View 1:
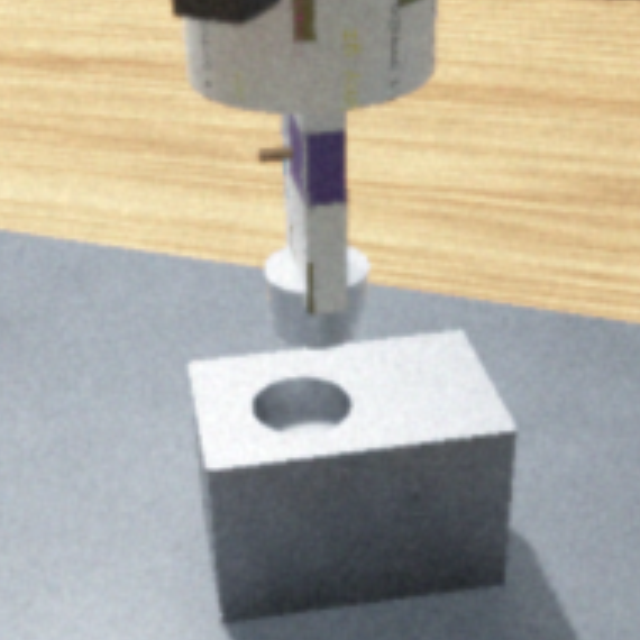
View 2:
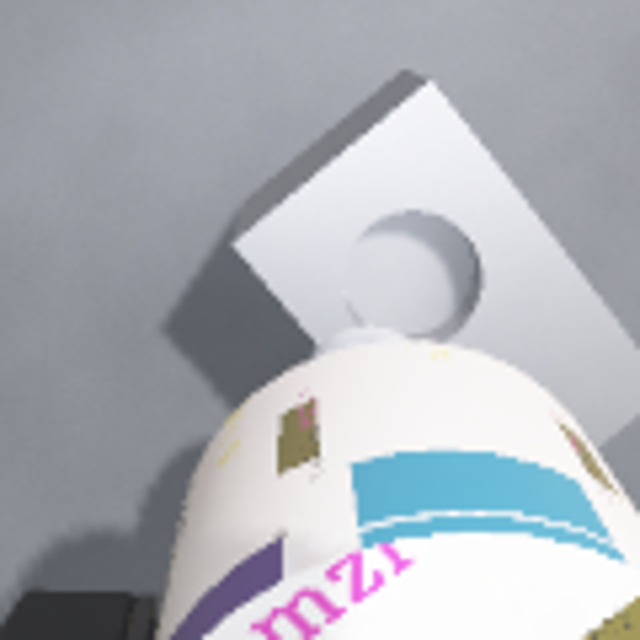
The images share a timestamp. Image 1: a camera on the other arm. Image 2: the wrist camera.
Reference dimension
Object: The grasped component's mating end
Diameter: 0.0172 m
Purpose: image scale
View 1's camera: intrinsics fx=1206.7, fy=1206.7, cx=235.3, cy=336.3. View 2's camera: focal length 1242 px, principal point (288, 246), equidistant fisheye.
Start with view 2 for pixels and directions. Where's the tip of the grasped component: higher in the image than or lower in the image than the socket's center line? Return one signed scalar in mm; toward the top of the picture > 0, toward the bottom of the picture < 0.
-8.5

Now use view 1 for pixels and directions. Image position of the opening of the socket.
(301, 404)

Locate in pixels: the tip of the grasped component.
(318, 324)

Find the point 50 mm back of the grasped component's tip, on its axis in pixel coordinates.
(309, 39)

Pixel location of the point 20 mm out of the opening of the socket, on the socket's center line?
(298, 314)

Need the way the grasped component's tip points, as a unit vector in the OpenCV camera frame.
[0.06, 0.85, 0.53]

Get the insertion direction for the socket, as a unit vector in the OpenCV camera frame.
[0.06, 0.85, 0.53]

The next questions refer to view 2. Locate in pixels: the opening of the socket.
(412, 281)

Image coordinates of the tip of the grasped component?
(367, 394)

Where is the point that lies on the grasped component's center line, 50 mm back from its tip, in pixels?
(402, 575)

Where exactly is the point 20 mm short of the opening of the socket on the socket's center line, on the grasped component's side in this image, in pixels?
(427, 316)

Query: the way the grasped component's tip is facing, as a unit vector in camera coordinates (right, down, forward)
[0.00, -0.18, 0.98]

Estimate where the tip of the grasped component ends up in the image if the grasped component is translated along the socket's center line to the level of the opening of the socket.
(357, 341)

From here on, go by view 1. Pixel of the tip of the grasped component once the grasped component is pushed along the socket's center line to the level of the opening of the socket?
(321, 438)

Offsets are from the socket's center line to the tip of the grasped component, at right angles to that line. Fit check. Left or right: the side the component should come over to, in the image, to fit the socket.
Left
